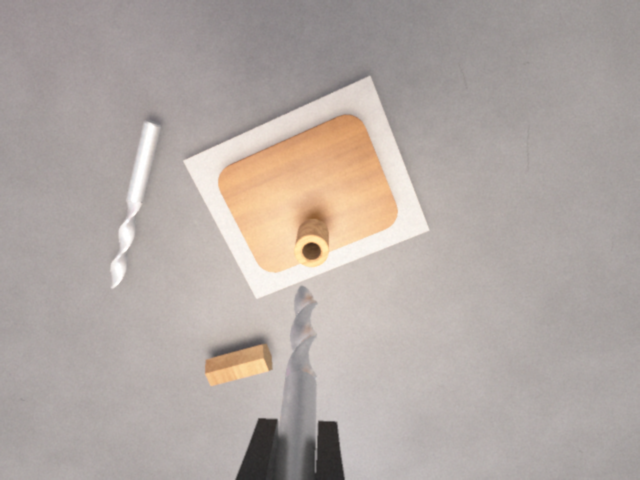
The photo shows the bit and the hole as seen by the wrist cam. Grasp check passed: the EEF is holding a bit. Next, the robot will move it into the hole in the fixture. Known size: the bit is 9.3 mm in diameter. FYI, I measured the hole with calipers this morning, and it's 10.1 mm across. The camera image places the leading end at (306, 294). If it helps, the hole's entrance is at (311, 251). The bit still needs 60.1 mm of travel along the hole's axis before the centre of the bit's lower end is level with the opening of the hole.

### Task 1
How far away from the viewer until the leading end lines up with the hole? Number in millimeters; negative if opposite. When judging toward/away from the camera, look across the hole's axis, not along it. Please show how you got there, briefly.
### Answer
Leading end at (306, 294), hole at (311, 251)
Gap along the axis ≈ 60.1 mm
Pushed straight in, it lands at (311, 243)
Its miss has a component of 8.3 px toward the viewer
Scale that way ≈ 1.81 px/mm
Offset = 8.3 / 1.81 = 4.6 mm
Answer: 4.6
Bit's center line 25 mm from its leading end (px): (304, 326)
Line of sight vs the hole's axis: 21 degrees
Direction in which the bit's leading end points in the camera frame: [0.00, -0.33, 0.94]
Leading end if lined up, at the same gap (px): (306, 305)
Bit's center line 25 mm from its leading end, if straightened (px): (303, 326)
